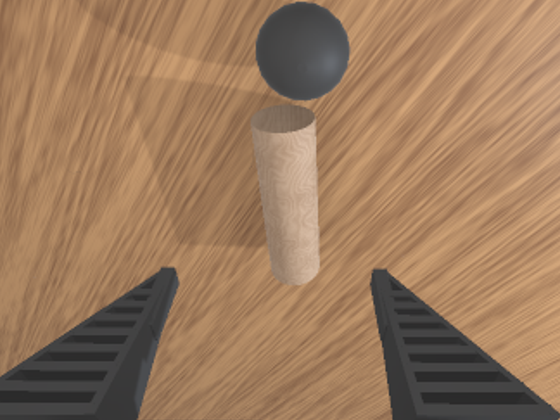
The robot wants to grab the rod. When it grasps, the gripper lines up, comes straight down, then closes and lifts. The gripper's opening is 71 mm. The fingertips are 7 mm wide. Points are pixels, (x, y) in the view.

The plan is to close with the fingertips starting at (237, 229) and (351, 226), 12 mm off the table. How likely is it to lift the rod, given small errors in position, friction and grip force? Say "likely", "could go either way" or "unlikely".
likely
